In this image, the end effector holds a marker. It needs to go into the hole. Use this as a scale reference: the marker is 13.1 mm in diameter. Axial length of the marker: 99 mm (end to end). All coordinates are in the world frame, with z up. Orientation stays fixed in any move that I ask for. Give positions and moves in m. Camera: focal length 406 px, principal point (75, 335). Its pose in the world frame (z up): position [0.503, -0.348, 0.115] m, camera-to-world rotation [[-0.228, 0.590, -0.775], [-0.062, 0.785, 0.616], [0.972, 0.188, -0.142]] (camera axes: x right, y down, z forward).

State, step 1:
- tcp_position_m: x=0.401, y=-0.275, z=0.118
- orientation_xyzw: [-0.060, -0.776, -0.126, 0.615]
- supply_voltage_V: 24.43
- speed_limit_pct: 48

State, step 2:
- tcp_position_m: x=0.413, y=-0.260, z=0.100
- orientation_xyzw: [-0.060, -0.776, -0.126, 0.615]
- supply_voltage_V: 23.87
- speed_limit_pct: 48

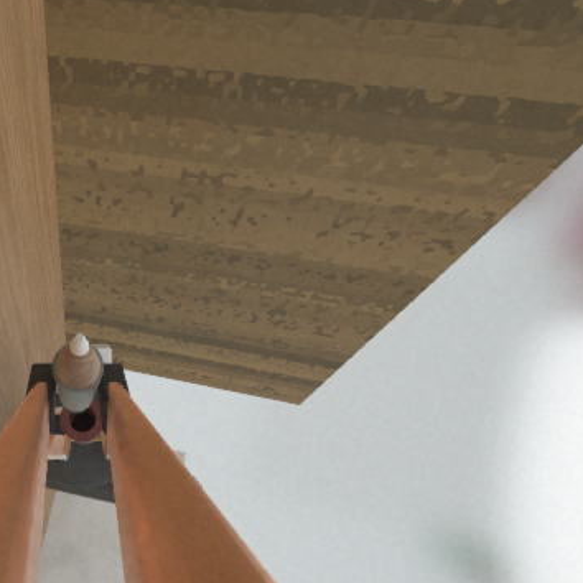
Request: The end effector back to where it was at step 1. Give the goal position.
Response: x=0.401, y=-0.275, z=0.118
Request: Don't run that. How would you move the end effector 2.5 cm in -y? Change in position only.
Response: x=0.000, y=-0.025, z=0.000
